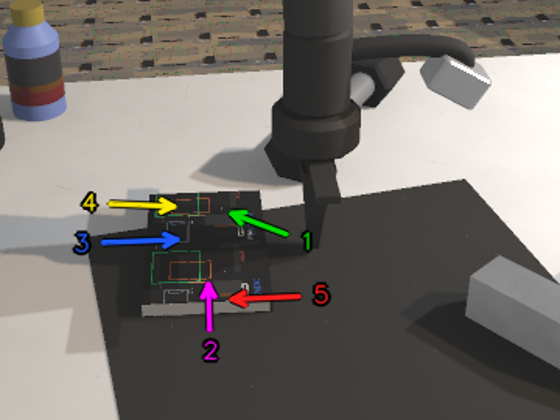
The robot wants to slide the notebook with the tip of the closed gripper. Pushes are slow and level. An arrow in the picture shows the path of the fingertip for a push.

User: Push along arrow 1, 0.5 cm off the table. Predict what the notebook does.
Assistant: It slides, and turns counterclockwise by about 20° (seen from above).
